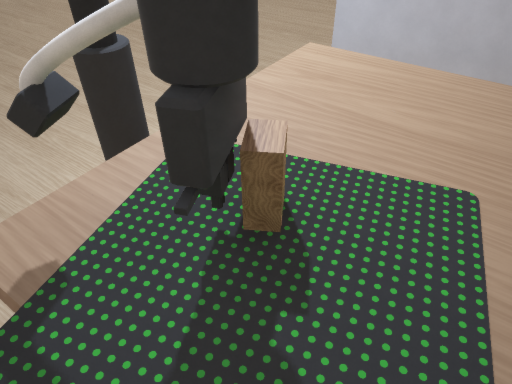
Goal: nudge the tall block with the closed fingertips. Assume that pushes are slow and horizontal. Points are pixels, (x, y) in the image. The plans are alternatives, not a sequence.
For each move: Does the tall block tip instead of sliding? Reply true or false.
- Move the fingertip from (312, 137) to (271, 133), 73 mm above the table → true
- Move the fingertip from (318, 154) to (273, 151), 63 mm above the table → true
